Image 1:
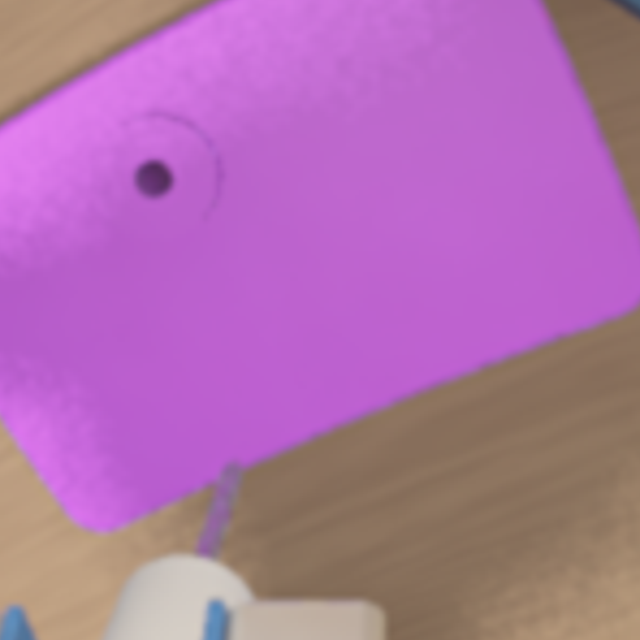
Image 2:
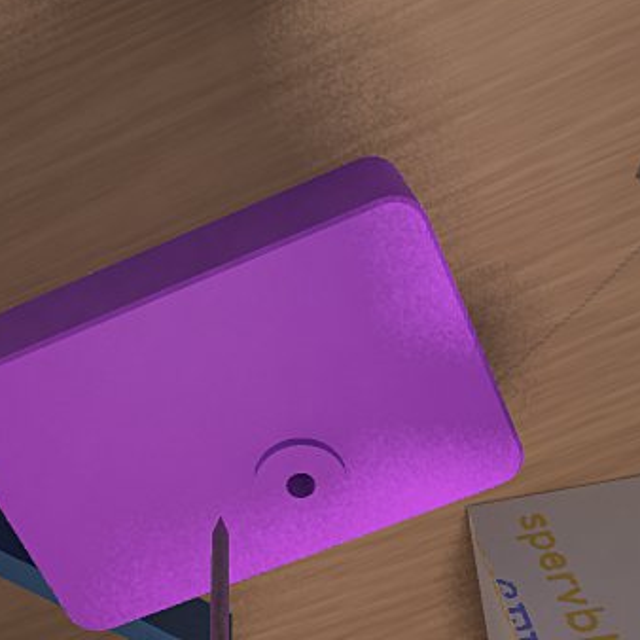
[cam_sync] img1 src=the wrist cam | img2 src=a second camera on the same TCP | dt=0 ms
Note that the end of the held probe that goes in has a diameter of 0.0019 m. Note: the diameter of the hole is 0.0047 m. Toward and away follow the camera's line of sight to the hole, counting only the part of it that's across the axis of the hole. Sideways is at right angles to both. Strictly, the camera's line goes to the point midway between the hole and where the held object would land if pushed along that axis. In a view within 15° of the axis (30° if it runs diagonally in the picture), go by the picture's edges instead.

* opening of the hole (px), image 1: [153, 178]
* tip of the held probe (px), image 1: [236, 459]
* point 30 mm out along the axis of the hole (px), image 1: [84, 232]
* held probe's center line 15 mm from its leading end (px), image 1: [212, 537]
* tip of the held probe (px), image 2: [220, 518]
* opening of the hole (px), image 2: [301, 485]
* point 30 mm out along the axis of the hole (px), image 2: [320, 635]
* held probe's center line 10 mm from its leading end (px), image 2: [220, 582]
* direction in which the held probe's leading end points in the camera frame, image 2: [0.00, -0.30, 0.95]
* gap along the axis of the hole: 35 mm
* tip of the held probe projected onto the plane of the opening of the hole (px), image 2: [222, 365]
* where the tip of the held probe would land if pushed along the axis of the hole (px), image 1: [275, 343]

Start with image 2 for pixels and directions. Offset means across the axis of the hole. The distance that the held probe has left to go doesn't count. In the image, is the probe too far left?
Yes

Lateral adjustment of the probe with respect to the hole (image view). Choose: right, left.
Right

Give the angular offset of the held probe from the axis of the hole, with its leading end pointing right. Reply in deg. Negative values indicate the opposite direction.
0

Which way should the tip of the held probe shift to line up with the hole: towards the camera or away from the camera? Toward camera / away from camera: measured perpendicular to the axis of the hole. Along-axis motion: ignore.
away
